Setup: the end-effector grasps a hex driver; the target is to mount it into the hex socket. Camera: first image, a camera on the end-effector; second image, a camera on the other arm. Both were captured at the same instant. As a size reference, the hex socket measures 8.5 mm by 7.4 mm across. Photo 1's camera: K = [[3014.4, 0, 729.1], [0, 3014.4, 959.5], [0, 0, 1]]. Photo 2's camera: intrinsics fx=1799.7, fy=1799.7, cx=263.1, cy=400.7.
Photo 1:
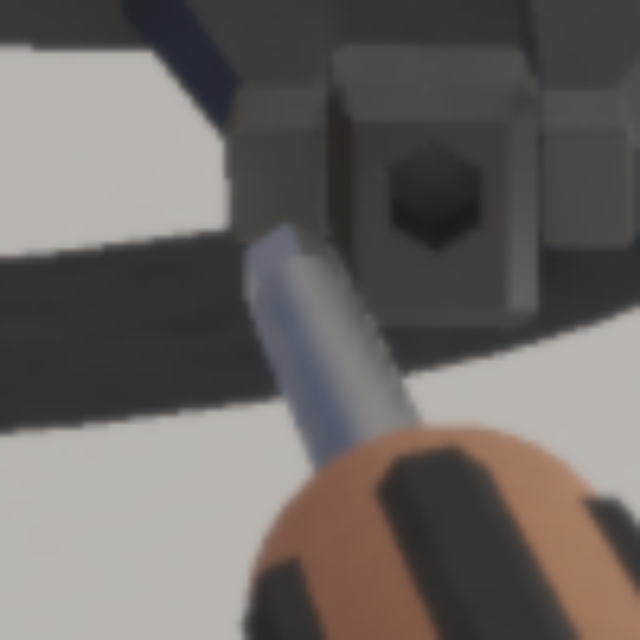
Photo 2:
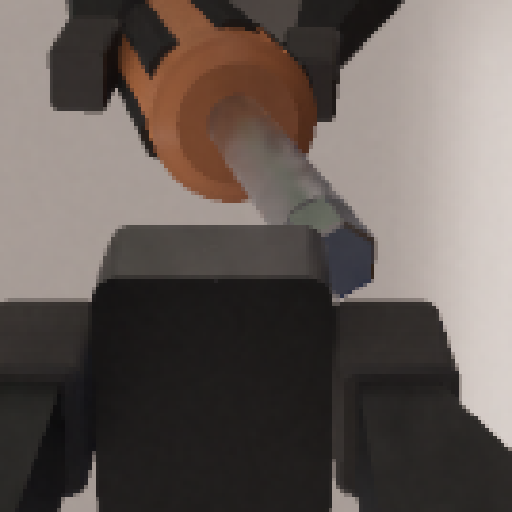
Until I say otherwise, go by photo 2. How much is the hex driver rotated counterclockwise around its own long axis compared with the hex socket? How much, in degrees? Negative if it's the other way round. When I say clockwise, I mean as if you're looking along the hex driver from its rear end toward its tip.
+2

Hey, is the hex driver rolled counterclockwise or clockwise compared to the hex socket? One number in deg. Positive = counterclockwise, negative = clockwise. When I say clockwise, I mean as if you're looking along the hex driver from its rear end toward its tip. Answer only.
+2

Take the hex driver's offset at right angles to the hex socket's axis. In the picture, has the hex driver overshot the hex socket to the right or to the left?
It has overshot to the right.

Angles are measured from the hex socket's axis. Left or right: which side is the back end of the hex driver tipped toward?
Left

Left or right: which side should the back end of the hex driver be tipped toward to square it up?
Right

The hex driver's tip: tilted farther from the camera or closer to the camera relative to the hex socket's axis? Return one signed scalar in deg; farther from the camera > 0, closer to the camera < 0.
0

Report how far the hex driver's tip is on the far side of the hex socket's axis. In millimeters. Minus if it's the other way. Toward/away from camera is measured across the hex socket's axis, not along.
+0.8
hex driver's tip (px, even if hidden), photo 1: [290, 271]
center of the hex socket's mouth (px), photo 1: [433, 199]
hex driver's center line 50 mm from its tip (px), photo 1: [386, 488]
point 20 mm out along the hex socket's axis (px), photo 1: [434, 265]
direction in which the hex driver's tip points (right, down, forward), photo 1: [-0.24, -0.46, 0.85]
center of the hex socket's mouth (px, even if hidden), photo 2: [218, 322]
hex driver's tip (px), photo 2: [341, 261]
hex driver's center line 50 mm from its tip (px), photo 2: [259, 152]
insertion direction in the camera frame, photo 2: [0.00, 0.33, -0.94]
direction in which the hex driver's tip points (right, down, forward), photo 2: [0.15, 0.33, -0.93]
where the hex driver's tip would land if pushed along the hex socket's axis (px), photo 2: [351, 327]
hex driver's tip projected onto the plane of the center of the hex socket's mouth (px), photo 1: [299, 203]
